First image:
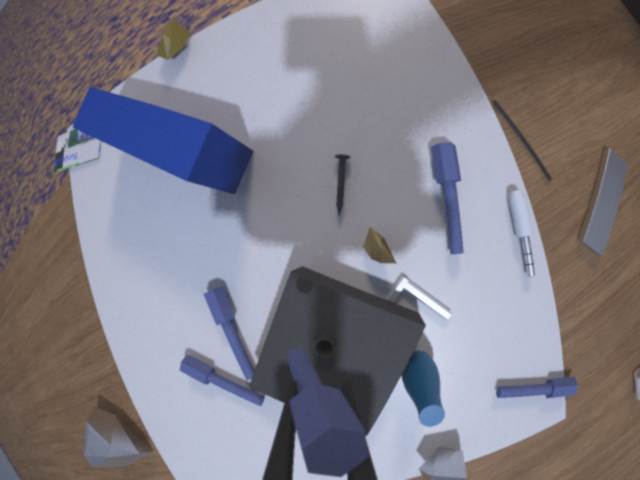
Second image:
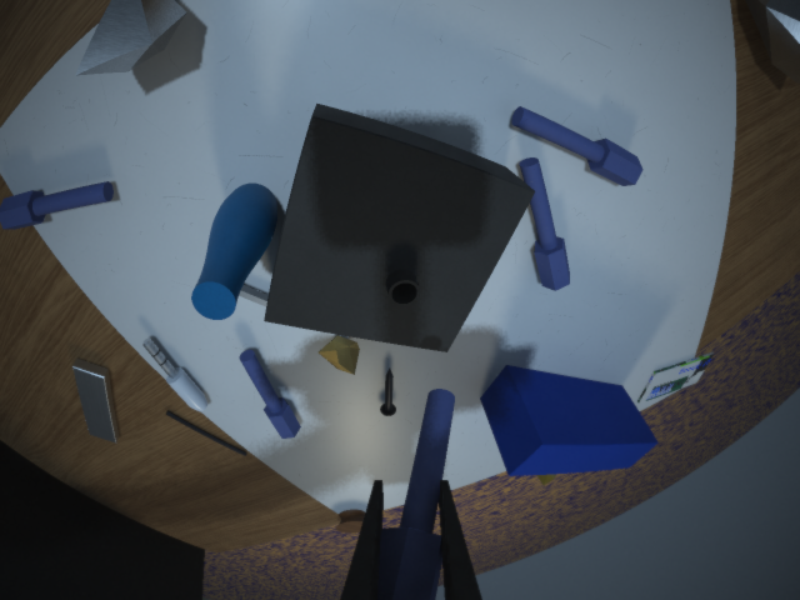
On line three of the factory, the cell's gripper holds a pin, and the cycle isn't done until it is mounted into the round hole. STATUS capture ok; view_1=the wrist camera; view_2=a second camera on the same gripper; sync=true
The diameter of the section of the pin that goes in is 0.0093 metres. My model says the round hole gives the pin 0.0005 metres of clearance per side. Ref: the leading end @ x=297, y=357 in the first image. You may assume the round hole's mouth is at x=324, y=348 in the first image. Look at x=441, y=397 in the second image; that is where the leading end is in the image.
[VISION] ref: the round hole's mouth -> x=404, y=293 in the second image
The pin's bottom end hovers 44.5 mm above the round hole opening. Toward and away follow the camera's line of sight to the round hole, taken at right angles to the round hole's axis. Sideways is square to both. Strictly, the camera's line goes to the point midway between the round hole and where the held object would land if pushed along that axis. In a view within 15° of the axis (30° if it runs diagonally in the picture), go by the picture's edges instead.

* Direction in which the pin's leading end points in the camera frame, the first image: [-0.19, 0.04, 0.98]
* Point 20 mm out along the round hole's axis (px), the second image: x=413, y=326
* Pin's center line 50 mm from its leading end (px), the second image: x=413, y=541
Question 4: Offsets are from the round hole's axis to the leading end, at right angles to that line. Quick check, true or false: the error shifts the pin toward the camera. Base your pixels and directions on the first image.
True
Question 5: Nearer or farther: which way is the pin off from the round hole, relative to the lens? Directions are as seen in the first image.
Nearer
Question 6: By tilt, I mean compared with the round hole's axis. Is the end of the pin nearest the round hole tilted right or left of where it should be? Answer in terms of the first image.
left
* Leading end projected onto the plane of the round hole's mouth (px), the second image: x=417, y=314
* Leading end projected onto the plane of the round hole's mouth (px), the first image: x=315, y=329
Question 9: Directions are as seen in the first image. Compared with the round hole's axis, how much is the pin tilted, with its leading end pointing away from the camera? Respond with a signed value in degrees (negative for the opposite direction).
12
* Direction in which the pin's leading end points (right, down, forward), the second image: [0.19, -0.65, 0.74]
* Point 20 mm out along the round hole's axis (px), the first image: x=318, y=360
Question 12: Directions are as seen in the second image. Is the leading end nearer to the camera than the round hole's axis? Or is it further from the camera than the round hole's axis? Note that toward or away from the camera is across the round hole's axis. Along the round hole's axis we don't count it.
Further
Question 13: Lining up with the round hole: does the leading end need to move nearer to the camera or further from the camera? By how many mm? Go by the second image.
Nearer, 12.3 mm
